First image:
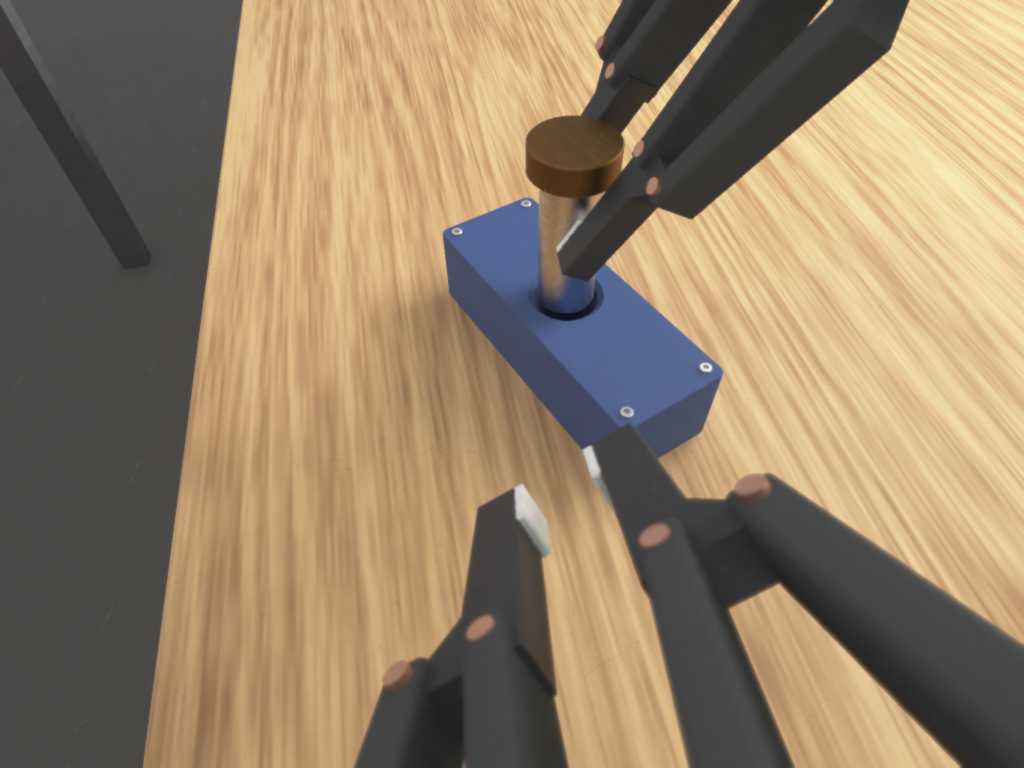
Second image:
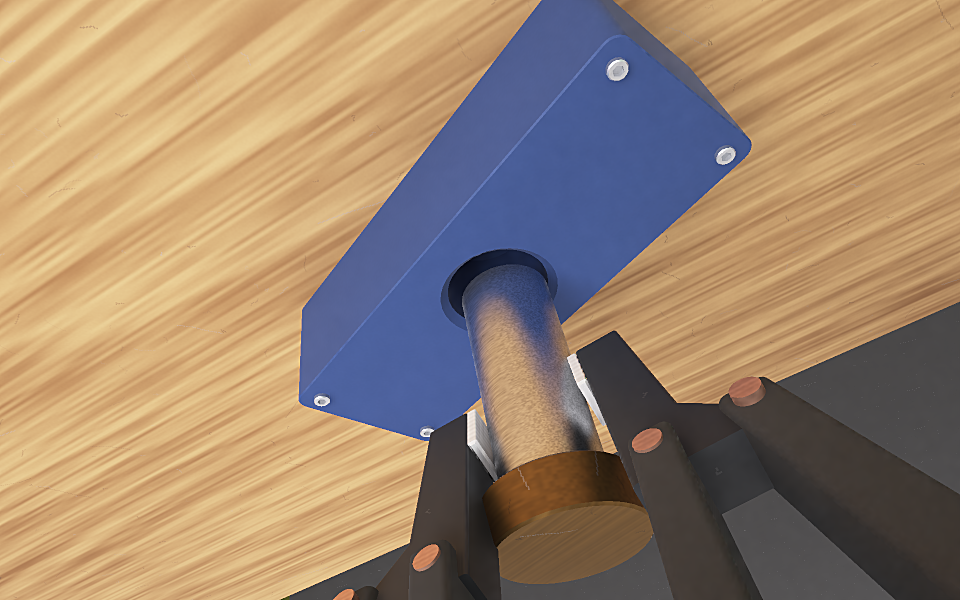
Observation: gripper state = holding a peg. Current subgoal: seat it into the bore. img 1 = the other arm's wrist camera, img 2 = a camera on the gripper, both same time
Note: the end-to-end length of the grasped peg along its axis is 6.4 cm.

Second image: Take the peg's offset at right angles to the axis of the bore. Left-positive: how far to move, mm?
1.1 mm
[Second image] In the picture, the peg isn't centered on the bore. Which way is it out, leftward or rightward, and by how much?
Rightward, 1.1 mm
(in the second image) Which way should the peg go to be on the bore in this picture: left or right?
left
